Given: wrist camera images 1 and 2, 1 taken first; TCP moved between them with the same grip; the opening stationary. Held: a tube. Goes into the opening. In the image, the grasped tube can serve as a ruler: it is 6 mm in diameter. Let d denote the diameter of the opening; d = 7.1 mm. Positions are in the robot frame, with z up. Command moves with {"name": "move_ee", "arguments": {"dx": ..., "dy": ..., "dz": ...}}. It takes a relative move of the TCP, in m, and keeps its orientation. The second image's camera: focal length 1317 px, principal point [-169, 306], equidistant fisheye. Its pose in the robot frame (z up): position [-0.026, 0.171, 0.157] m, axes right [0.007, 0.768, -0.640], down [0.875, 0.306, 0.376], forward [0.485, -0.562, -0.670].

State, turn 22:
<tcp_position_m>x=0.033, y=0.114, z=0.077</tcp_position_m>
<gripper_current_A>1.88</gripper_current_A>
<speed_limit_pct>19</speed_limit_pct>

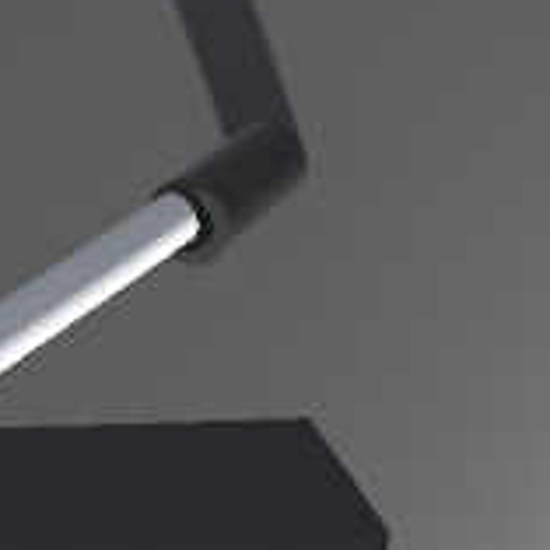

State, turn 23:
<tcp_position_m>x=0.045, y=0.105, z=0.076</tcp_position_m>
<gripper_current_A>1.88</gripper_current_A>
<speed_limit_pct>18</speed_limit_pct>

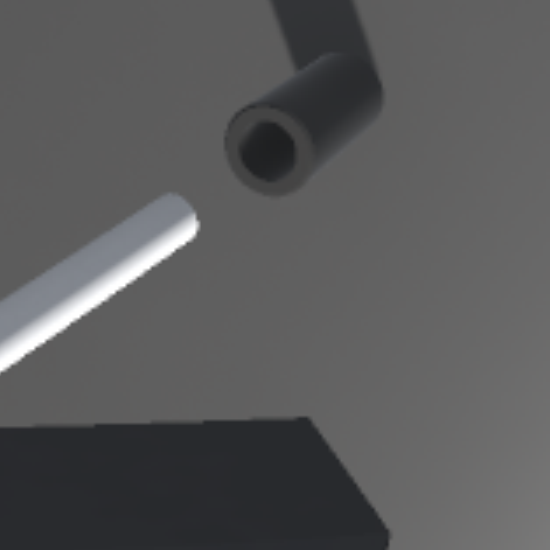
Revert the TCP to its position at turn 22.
{"name": "move_ee", "arguments": {"dx": -0.012, "dy": 0.009, "dz": 0.001}}
